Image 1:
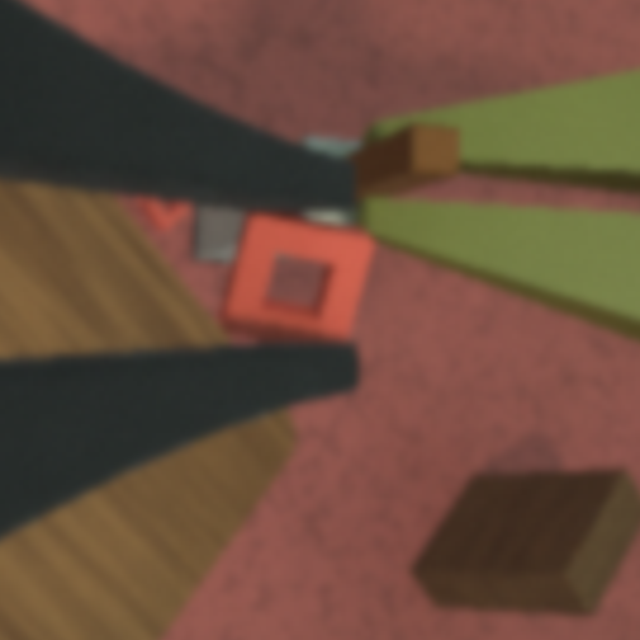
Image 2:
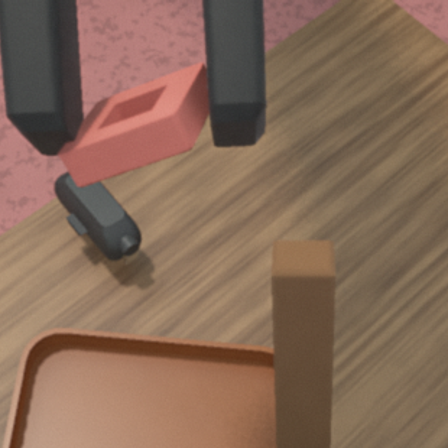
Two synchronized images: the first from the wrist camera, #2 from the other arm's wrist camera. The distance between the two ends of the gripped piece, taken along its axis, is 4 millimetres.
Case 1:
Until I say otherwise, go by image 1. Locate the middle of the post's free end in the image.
(437, 149)

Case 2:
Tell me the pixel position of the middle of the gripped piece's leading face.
(292, 274)

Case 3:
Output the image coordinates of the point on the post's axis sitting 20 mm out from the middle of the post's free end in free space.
(497, 125)

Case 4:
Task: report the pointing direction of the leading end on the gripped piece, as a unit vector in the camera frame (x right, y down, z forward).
[-0.24, -0.36, 0.90]

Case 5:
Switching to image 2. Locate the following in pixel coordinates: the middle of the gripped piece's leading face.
(151, 140)

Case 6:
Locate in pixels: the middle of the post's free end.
(303, 254)

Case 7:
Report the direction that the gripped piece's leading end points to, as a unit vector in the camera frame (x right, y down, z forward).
[0.37, 0.75, 0.55]

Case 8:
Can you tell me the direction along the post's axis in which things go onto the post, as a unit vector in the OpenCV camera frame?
[0.00, 0.77, 0.63]

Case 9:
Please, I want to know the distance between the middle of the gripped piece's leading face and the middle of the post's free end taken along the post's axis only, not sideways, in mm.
4 mm

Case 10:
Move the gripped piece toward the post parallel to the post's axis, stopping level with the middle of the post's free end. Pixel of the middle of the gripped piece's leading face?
(154, 168)

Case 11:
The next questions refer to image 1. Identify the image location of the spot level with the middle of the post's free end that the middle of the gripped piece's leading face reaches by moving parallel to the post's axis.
(285, 275)

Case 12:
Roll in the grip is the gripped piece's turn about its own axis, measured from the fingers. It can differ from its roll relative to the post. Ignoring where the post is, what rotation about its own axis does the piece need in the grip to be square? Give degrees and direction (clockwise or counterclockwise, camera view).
12° counterclockwise

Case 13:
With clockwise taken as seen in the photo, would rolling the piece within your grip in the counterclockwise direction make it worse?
No

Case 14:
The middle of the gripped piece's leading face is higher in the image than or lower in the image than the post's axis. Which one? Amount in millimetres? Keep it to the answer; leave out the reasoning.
lower, 10 mm

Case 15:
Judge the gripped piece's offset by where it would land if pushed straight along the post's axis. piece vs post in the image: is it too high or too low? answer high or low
low

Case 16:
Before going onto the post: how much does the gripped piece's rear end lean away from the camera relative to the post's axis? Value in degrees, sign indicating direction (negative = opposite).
-11

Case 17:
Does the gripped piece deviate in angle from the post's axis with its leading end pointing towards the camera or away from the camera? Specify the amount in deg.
away, 11°

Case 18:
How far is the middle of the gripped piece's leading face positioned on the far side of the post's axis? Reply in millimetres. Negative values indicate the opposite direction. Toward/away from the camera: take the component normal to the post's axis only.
-24

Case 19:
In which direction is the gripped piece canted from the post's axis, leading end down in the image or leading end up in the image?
up

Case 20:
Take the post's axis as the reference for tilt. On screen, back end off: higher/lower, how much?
Lower, 19°

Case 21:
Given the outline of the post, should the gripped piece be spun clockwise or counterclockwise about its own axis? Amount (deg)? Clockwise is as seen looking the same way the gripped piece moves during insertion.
counterclockwise, 7°

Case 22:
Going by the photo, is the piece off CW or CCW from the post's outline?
It's off 7° CW.

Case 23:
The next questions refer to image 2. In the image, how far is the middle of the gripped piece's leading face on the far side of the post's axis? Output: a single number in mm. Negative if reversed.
21

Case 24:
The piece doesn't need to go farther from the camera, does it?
No, it doesn't.

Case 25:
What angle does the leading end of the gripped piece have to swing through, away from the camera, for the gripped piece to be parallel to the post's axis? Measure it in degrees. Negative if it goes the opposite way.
5

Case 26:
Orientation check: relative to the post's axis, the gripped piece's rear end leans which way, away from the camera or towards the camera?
away
